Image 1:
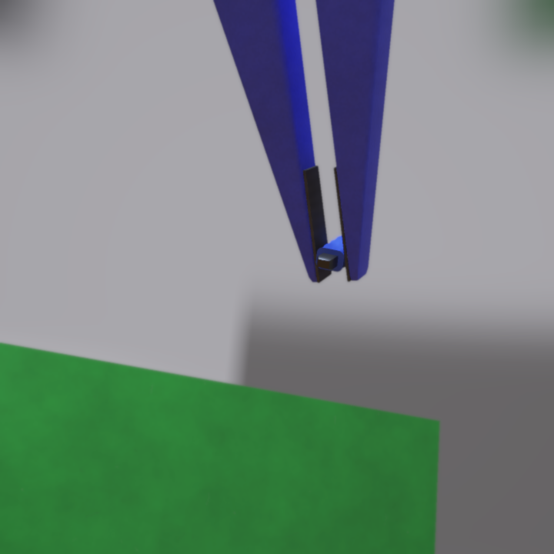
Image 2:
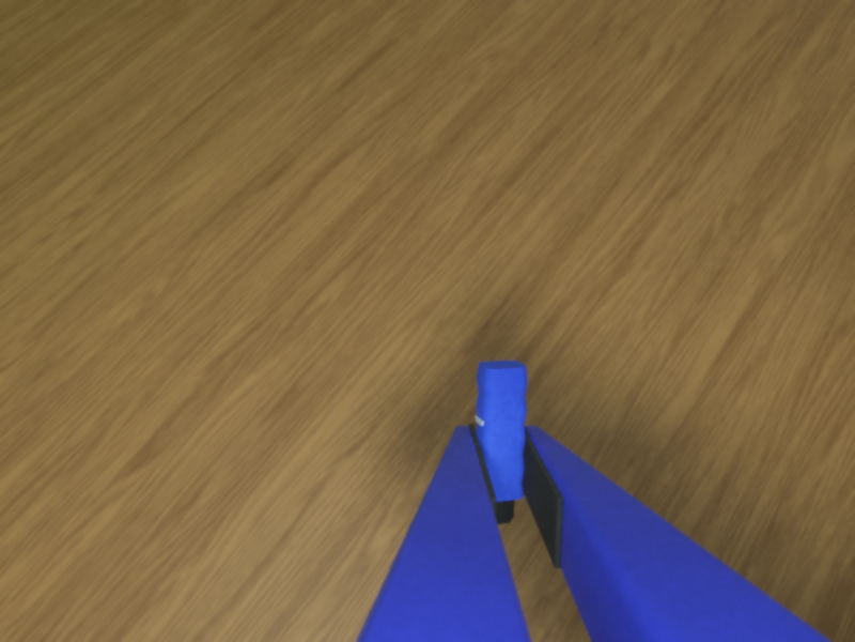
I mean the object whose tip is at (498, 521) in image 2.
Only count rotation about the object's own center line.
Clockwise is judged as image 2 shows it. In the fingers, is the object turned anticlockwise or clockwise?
anticlockwise
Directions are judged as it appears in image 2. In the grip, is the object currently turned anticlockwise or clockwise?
anticlockwise
